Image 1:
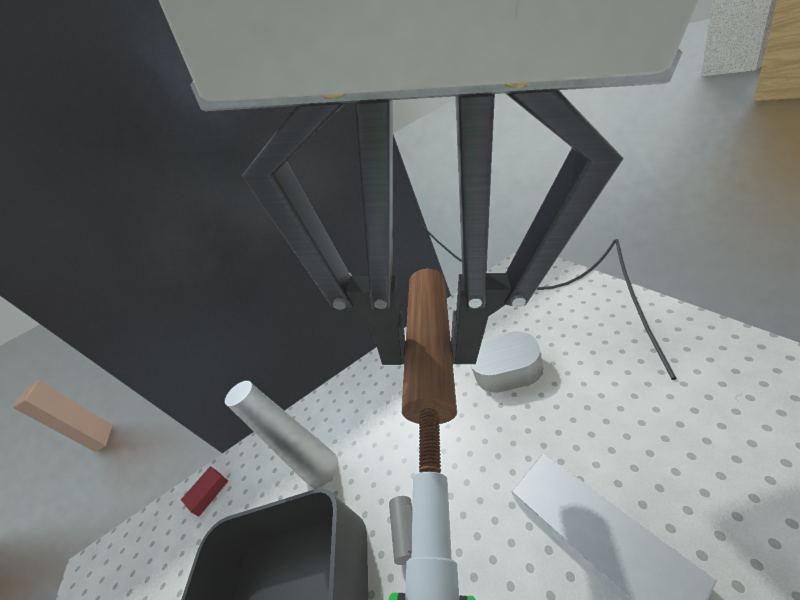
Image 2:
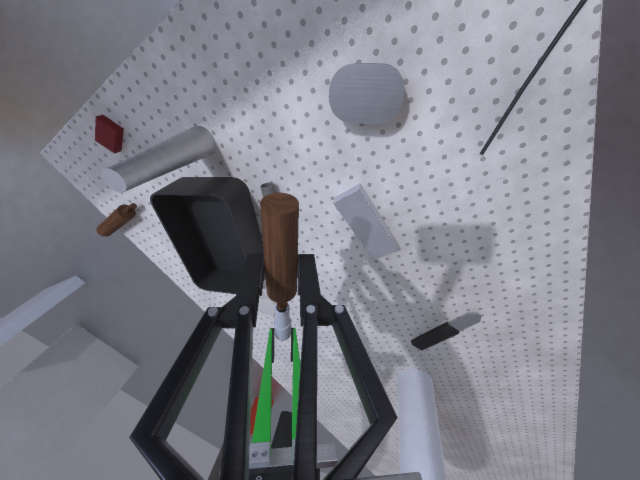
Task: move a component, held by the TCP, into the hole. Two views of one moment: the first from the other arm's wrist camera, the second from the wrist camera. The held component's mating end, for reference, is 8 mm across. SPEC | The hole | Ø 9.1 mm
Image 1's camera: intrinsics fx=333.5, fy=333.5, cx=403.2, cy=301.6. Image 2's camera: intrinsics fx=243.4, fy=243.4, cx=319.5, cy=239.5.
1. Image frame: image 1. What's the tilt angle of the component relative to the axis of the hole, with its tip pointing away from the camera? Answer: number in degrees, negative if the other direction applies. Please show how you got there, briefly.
Tip at (430, 471)
50 mm back along its center line: (428, 353)
If it were straight, that would be at (427, 353)
The difference has a component of 0.3 px towards the camera
At about 1.35 px/mm, that's 0.3 / 1.35 = 0.2 mm
Its tail end leans asin(0.2 / 50) = 0° that way
Final answer: 0

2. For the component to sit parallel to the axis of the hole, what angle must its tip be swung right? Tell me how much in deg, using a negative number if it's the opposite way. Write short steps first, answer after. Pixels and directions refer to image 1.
Tip at (430, 471)
50 mm back along its center line: (428, 353)
If it were straight, that would be at (427, 353)
The difference has a component of 0.3 px right
At about 2.23 px/mm, that's 0.3 / 2.23 = 0.1 mm
Its tail end leans asin(0.1 / 50) = 0° that way
Final answer: 0
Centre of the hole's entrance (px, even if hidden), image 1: (430, 477)
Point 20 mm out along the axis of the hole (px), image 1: (429, 421)
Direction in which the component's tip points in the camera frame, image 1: [-0.04, 0.70, -0.71]
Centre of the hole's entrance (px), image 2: (282, 307)
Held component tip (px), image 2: (282, 305)
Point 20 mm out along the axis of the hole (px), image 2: (281, 292)
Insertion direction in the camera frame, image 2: [-0.09, 0.73, 0.68]
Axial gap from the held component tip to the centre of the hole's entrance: 1.8 mm
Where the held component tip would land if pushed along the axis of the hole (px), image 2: (282, 307)
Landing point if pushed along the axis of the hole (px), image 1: (430, 477)
